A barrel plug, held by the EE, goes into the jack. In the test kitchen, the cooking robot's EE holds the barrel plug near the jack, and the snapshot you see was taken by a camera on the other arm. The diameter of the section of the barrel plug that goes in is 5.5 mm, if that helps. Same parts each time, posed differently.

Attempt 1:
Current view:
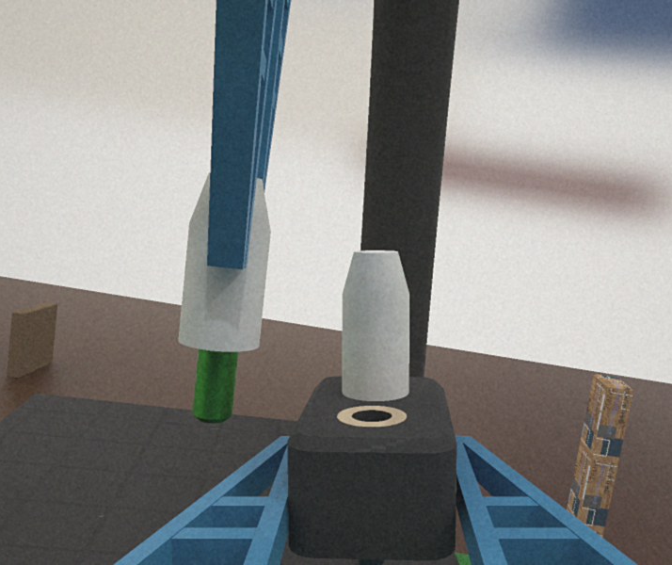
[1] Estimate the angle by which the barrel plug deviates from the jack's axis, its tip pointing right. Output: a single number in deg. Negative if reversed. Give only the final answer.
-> -7
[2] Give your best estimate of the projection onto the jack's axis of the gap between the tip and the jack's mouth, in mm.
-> 0.4 mm

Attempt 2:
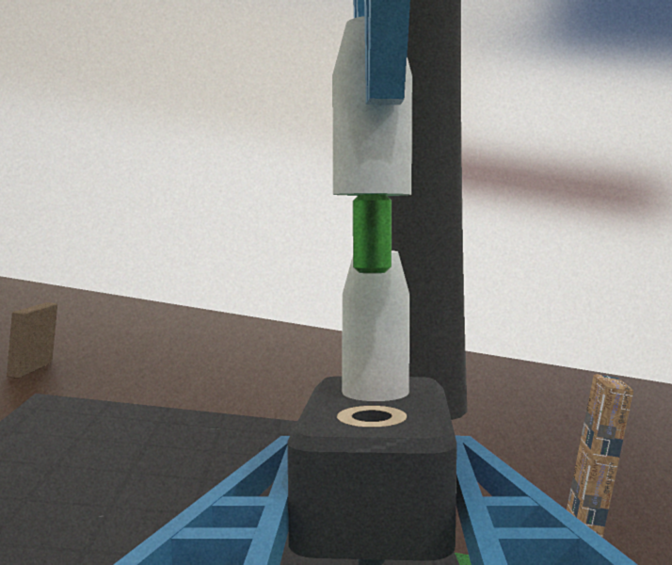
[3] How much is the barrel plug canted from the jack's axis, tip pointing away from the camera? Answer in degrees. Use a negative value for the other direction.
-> 0
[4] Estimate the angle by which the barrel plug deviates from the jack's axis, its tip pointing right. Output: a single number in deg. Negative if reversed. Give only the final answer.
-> 0
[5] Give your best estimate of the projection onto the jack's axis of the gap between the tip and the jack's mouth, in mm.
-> 21.0 mm

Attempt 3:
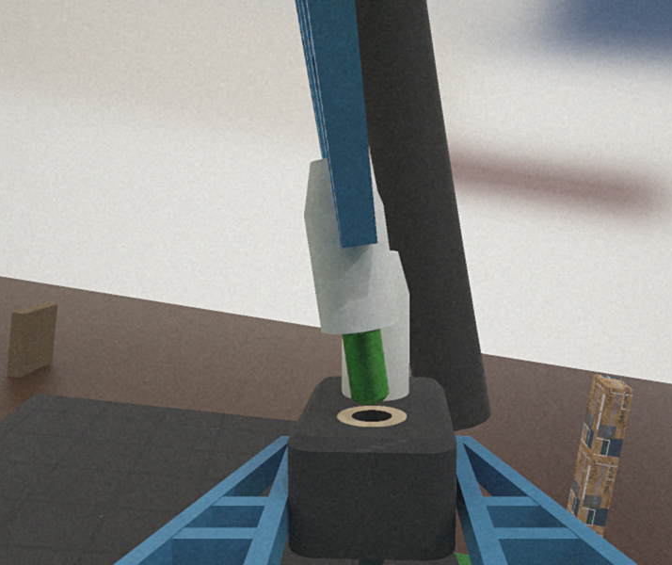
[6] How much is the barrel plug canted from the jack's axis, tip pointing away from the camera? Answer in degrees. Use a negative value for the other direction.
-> 0
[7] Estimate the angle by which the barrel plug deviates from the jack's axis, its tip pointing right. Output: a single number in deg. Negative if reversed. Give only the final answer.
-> 8
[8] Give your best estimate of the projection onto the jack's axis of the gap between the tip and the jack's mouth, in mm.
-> 2.8 mm

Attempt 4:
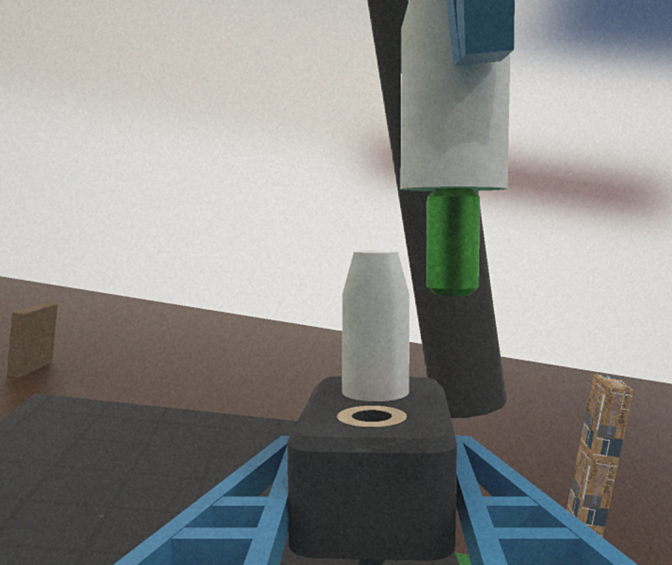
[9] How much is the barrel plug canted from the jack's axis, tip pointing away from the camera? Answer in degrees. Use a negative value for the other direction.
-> 0
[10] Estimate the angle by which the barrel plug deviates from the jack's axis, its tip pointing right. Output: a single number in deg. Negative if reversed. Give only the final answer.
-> 0
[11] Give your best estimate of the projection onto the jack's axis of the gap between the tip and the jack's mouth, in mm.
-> 20.7 mm

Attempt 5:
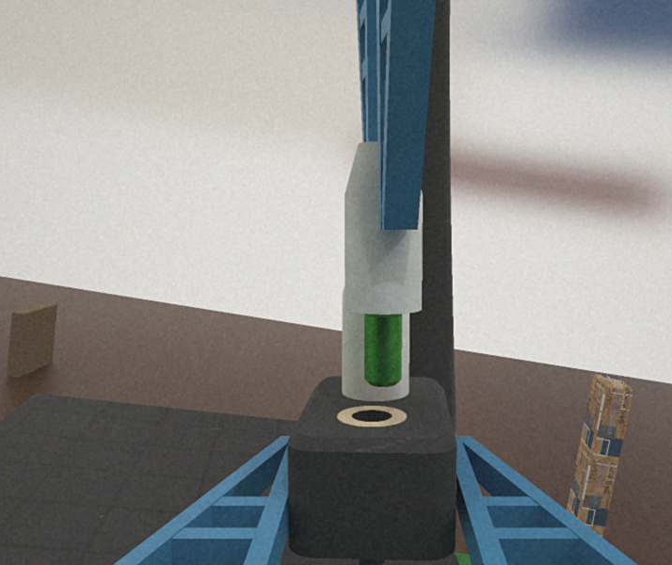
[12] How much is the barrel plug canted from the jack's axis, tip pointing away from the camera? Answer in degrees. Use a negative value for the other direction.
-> 0
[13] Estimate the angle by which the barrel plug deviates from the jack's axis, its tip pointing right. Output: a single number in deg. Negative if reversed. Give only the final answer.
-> 0
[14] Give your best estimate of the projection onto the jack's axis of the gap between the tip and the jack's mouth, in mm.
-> 4.7 mm

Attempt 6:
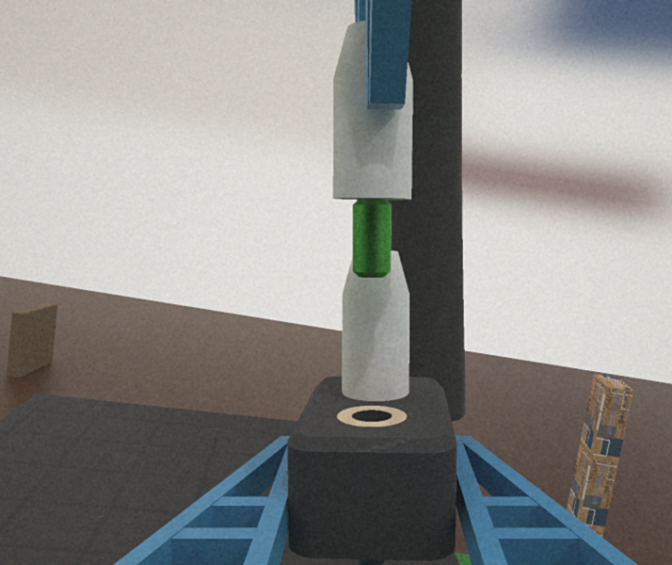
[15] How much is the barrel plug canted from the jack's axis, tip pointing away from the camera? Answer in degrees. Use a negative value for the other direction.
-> 0
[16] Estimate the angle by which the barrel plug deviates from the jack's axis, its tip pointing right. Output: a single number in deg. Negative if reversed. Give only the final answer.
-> 0
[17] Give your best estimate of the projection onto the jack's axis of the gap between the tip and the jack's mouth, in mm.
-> 20.4 mm

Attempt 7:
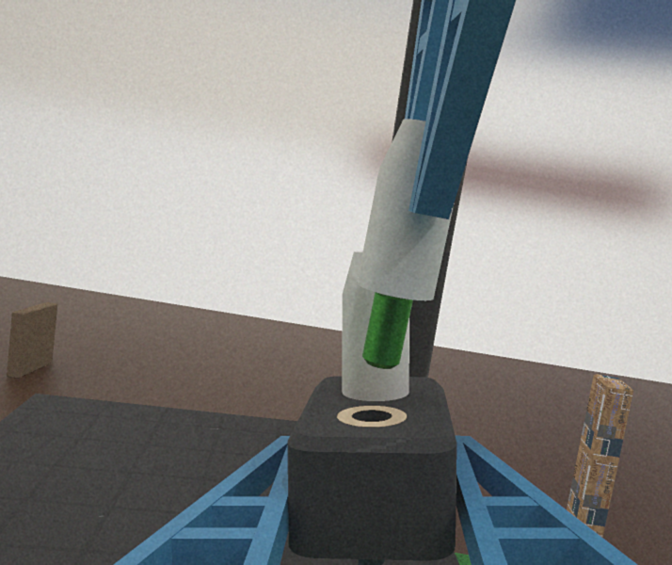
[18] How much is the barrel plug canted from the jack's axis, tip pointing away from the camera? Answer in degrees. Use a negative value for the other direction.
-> 3
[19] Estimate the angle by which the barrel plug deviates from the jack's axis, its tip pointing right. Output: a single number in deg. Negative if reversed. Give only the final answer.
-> -11
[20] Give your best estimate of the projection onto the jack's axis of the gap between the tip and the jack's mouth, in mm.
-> 7.8 mm
